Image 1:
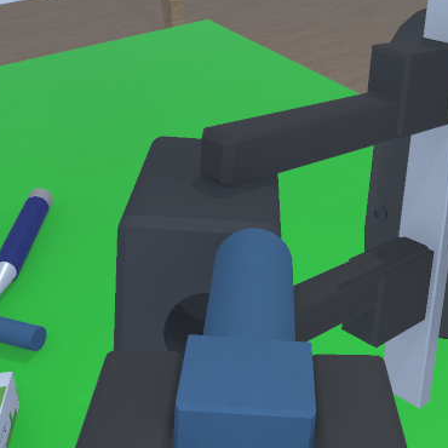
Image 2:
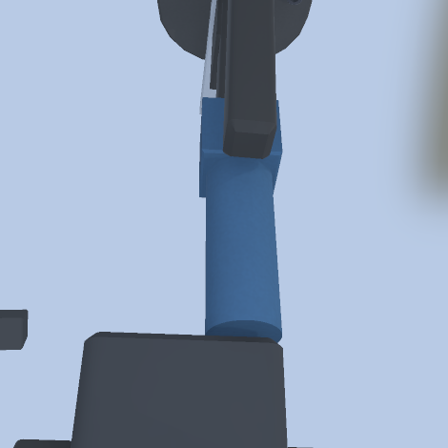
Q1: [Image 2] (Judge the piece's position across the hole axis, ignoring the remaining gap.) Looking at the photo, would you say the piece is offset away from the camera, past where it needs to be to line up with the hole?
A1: No
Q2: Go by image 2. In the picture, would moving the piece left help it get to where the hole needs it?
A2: Yes
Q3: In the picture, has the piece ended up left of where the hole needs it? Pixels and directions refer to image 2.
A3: No
